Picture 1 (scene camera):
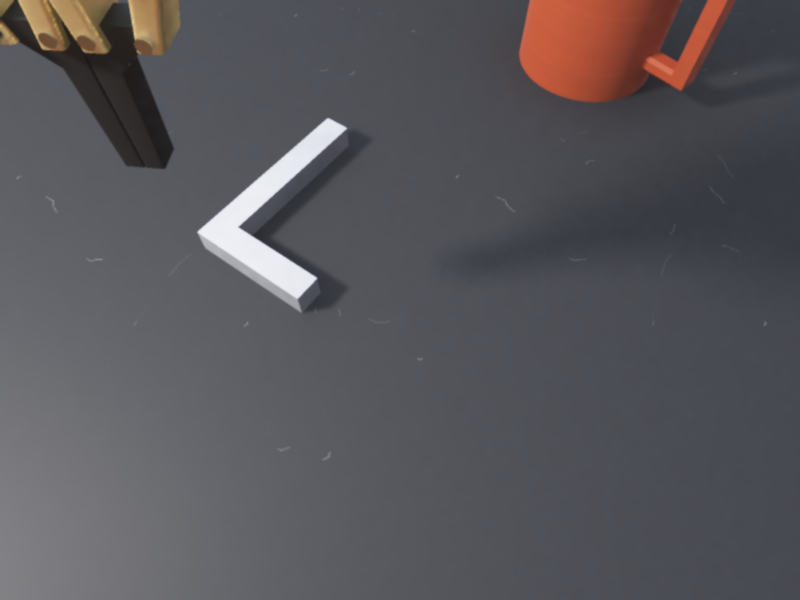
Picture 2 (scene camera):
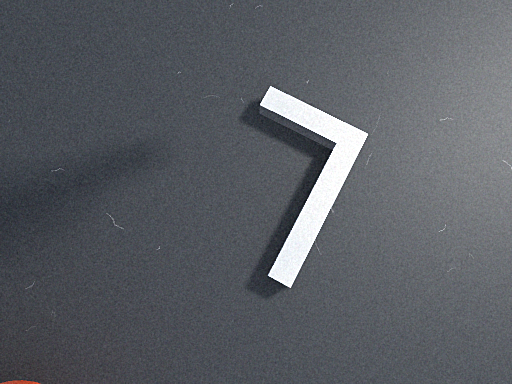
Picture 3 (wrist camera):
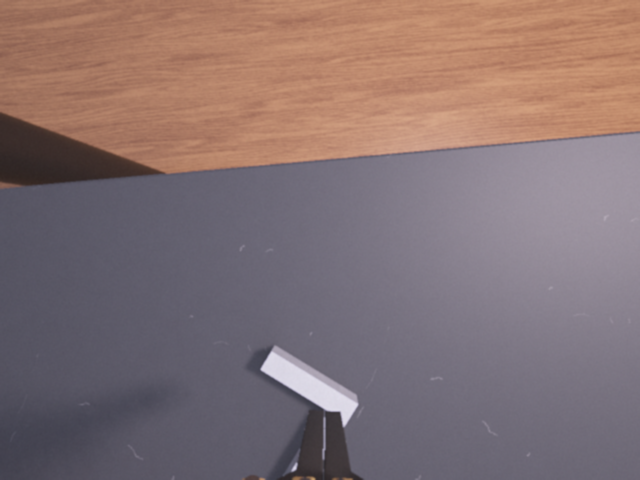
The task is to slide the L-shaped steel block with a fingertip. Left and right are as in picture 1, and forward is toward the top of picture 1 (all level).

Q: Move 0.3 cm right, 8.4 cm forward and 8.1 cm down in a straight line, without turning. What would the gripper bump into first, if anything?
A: Nothing
